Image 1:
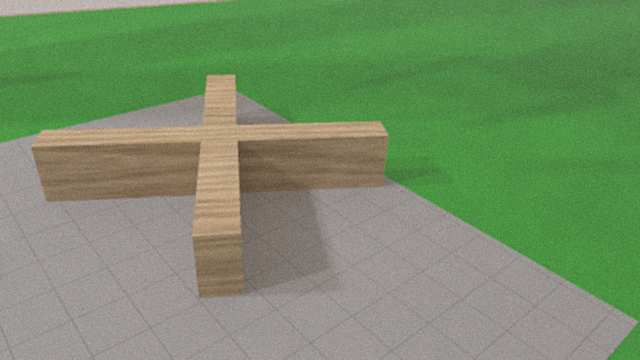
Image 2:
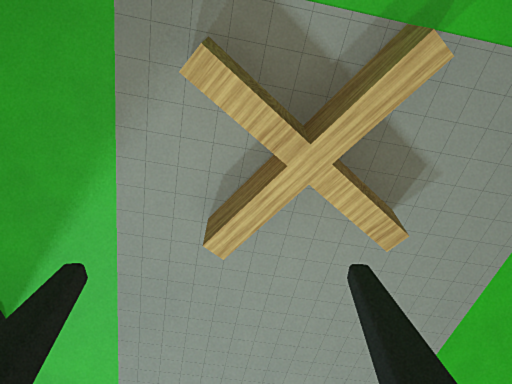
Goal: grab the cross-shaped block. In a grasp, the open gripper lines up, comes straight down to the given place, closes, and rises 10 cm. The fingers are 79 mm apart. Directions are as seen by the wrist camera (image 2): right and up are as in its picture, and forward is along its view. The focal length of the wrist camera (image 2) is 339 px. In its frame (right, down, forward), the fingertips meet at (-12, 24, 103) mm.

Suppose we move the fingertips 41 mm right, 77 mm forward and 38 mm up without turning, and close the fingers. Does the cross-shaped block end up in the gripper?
No.
